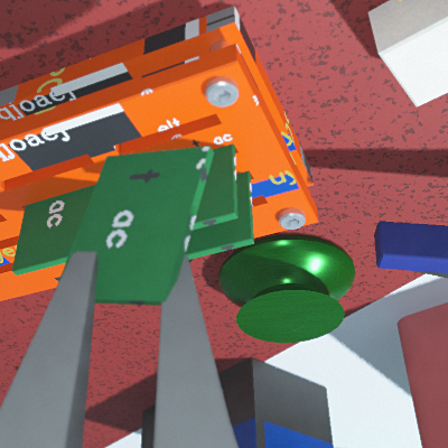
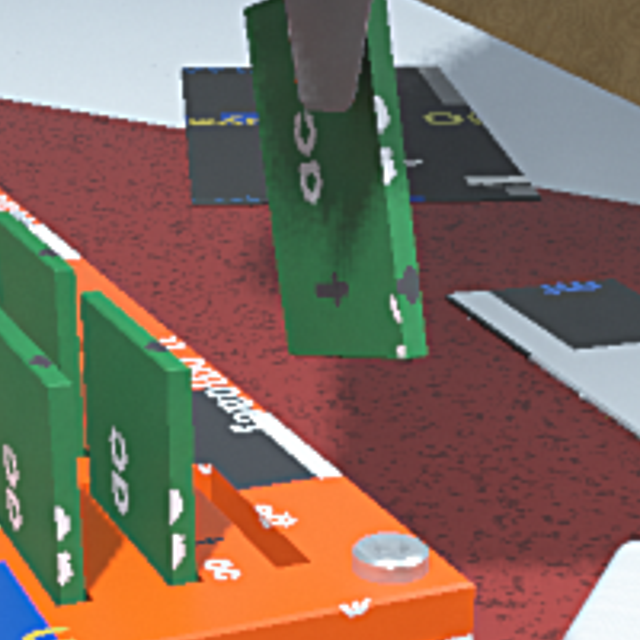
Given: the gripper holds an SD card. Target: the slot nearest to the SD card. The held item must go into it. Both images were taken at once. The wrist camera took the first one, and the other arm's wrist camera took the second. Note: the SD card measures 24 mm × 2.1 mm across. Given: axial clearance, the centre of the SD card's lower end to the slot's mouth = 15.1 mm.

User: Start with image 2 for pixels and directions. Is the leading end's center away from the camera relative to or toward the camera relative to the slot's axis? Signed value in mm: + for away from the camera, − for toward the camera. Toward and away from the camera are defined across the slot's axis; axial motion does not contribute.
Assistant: 0.6
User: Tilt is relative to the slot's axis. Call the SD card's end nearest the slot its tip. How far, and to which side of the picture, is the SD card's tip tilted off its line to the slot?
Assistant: 7.8° to the right
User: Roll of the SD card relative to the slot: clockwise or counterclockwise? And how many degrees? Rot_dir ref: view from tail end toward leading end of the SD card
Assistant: Counterclockwise, 2.2°
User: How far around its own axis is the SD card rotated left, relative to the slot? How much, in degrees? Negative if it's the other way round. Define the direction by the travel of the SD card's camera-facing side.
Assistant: -2.2
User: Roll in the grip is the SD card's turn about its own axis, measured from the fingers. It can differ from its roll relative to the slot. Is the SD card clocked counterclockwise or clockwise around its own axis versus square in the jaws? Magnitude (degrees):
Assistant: Counterclockwise, 27.5°
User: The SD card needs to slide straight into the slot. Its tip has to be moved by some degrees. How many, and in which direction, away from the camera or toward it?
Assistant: 13.9 degrees, away from the camera.
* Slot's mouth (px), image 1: [166, 135]
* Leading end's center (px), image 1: [158, 153]
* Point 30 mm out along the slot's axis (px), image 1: [161, 246]
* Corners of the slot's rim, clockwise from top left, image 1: [112, 146], [216, 113], [222, 123], [120, 155]
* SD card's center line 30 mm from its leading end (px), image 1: [111, 291]
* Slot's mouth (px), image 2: [241, 513]
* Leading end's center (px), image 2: [353, 356]
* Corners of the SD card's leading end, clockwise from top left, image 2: [288, 356], [308, 352], [427, 356], [405, 360]
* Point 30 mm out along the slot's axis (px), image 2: [237, 192]
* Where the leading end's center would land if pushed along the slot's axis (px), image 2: [350, 511]
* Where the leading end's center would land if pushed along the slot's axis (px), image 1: [161, 100]
